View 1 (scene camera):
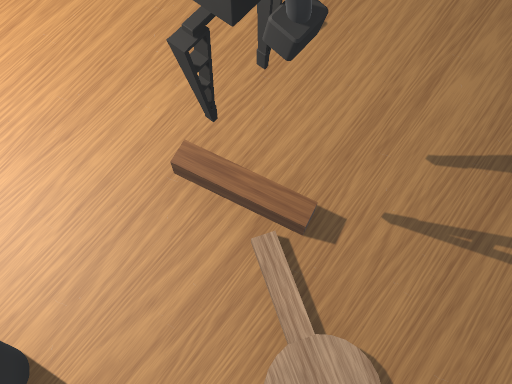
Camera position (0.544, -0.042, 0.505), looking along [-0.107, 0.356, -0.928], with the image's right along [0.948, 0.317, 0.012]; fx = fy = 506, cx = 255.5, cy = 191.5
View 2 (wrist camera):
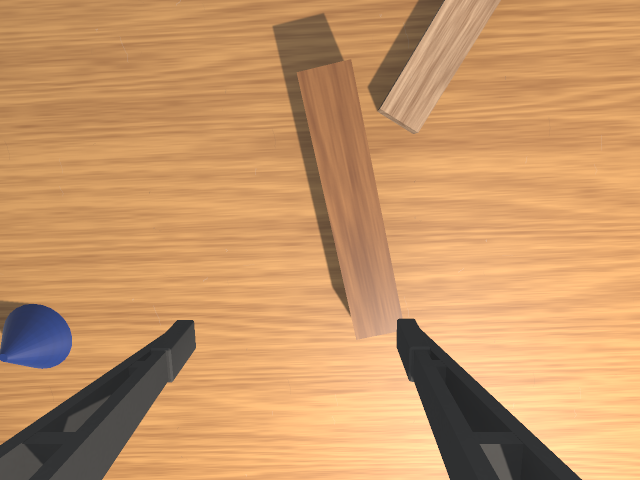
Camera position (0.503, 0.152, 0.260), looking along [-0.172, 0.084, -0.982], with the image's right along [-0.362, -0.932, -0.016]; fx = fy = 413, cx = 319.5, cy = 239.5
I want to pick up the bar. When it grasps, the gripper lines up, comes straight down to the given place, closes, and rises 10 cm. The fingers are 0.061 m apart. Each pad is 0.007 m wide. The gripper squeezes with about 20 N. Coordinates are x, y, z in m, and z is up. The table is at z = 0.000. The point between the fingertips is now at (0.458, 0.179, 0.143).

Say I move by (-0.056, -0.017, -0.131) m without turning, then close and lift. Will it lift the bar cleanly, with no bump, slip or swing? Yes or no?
Yes

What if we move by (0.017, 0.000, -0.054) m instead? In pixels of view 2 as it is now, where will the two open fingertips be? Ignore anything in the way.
(218, 246) and (362, 245)

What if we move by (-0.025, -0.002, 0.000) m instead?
(233, 403) and (427, 403)

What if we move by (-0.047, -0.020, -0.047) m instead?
(315, 369) and (457, 369)

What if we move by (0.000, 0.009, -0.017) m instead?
(188, 322) and (364, 321)
